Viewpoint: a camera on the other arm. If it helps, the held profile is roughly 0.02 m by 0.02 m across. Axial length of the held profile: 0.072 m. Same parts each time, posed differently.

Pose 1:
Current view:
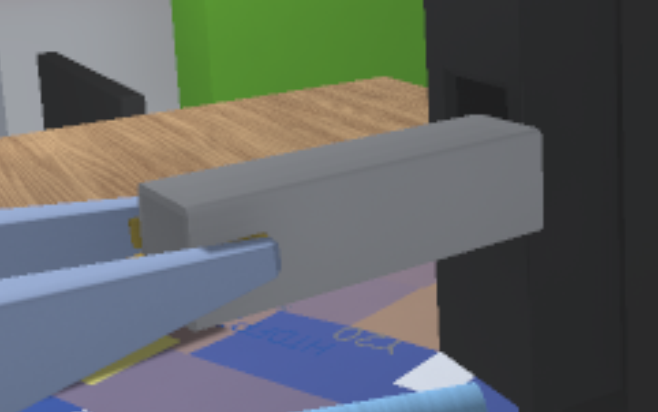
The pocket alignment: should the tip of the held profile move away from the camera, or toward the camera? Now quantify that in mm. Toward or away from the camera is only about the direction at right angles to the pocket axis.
14.6 mm away

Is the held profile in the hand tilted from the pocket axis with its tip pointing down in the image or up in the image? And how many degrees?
2° up

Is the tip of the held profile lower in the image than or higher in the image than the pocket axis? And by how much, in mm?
9.0 mm lower

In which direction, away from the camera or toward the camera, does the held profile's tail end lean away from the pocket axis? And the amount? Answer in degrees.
7° toward
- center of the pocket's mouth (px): (475, 131)
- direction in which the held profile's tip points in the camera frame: [0.82, -0.13, 0.55]

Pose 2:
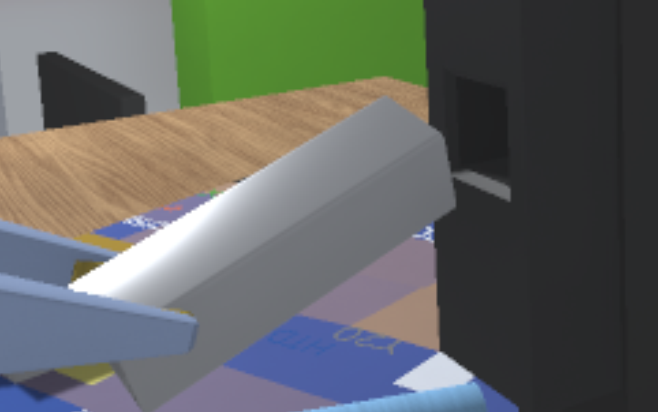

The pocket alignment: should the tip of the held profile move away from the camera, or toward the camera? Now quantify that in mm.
0.6 mm toward

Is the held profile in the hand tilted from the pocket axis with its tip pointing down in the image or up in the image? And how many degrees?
20° up

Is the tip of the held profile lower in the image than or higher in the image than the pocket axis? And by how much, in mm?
1.9 mm lower
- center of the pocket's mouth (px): (475, 131)
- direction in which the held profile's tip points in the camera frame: [0.79, -0.46, 0.40]

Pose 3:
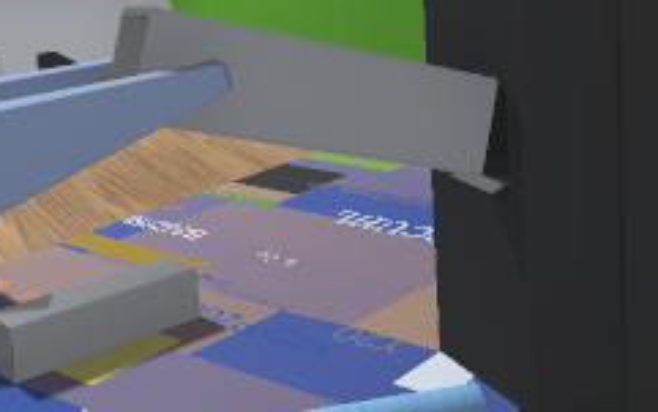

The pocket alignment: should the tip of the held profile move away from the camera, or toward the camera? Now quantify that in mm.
1.3 mm away

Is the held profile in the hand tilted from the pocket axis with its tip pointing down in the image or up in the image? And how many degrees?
17° down

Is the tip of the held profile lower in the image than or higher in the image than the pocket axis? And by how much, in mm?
2.2 mm higher

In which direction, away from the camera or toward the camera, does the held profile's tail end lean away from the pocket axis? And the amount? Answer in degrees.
5° toward
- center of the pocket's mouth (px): (475, 131)
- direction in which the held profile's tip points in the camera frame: [0.86, 0.18, 0.47]

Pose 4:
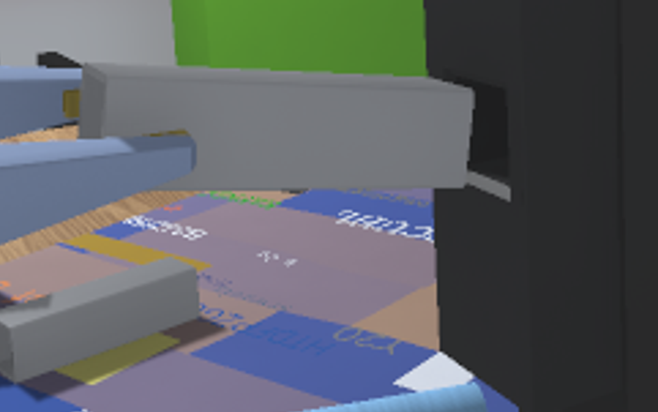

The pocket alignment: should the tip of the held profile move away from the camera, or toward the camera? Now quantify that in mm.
2.1 mm away

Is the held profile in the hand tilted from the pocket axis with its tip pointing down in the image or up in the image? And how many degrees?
10° down

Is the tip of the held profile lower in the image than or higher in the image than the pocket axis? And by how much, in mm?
1.2 mm higher

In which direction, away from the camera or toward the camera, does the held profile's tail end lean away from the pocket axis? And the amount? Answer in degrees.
2° toward
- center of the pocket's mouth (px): (475, 131)
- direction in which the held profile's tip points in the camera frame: [0.89, 0.05, 0.46]

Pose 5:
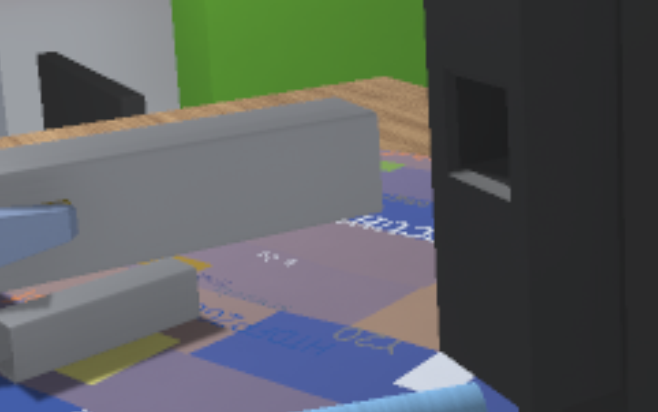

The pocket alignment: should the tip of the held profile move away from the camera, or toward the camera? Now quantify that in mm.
0.0 mm

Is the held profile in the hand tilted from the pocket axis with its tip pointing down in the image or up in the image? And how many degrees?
0°

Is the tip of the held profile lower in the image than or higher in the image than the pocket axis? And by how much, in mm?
0.0 mm

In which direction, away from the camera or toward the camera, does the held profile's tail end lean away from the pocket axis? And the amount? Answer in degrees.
0°
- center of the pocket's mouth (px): (475, 131)
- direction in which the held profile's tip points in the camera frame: [0.89, -0.12, 0.45]

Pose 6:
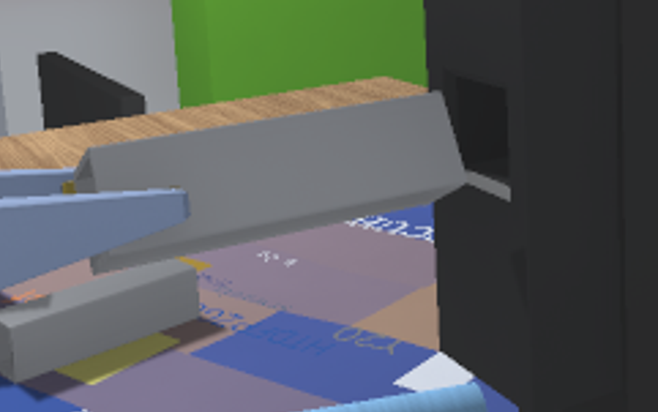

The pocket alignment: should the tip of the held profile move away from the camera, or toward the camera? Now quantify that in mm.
4.9 mm toward

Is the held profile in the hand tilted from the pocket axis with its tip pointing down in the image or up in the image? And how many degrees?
0°

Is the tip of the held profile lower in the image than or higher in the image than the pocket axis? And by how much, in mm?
2.0 mm lower

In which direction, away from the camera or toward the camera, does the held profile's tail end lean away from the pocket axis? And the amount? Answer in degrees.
0°
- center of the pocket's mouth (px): (475, 131)
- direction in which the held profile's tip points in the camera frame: [0.89, -0.12, 0.45]

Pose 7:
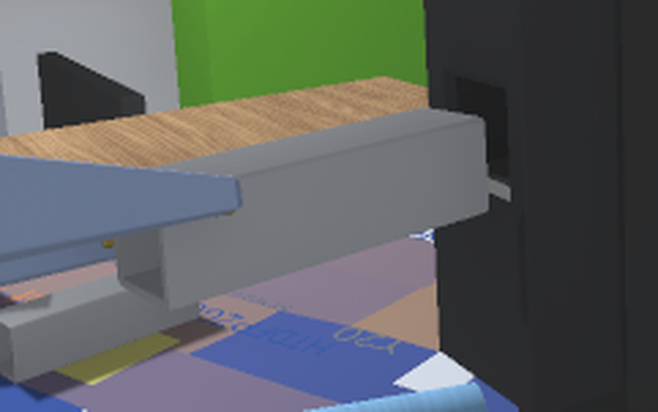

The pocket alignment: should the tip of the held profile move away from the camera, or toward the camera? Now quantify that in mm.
2.1 mm toward

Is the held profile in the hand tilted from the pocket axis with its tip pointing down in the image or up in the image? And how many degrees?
3° up

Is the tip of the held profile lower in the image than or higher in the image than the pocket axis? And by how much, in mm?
4.7 mm lower

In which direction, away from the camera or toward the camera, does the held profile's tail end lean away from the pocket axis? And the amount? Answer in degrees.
10° toward
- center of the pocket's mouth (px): (475, 131)
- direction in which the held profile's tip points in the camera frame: [0.79, -0.14, 0.60]

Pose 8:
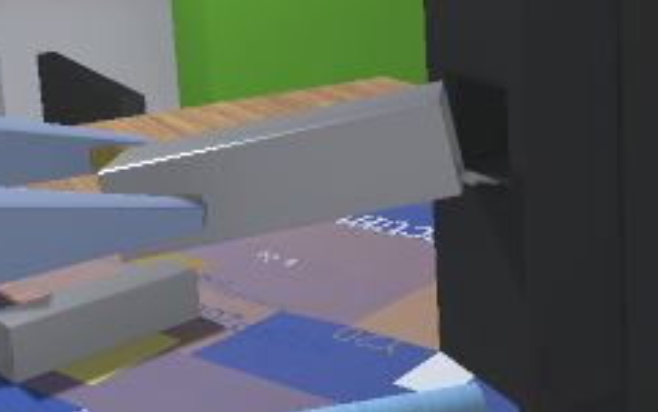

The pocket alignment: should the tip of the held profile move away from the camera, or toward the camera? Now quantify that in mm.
2.3 mm away

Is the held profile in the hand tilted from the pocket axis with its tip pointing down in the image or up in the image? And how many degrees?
1° up

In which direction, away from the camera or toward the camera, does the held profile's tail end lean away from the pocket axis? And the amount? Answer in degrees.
35° away
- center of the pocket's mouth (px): (475, 131)
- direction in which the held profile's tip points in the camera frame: [0.97, -0.21, -0.14]
